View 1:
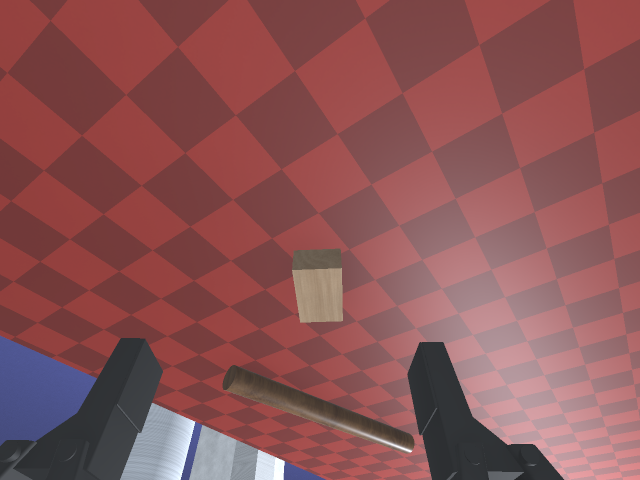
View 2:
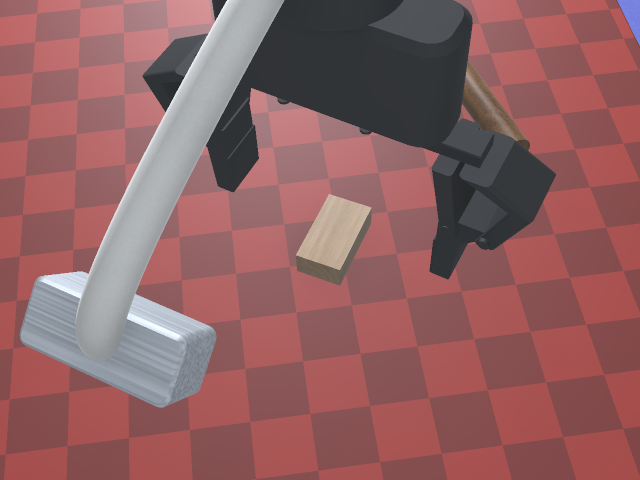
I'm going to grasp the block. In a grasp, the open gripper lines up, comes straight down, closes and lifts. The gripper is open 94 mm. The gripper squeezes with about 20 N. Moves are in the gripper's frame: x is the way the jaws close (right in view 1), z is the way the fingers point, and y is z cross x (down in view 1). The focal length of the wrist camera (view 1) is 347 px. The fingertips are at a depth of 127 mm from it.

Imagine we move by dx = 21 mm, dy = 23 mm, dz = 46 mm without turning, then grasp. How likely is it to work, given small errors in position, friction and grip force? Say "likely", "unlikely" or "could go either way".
could go either way

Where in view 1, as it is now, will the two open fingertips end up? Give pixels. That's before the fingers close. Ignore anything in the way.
(242, 297) and (427, 300)
